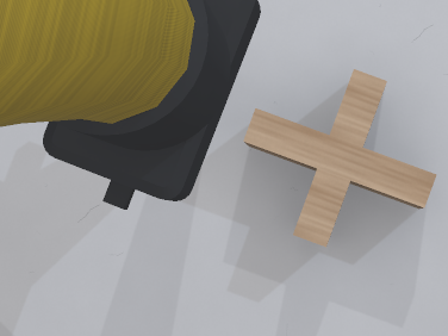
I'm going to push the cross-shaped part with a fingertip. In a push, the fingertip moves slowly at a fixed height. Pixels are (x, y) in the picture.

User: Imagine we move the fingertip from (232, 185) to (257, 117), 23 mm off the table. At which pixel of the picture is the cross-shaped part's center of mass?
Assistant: (339, 160)

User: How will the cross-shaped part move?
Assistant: It slides, and turns clockwise by about 20° (seen from above).
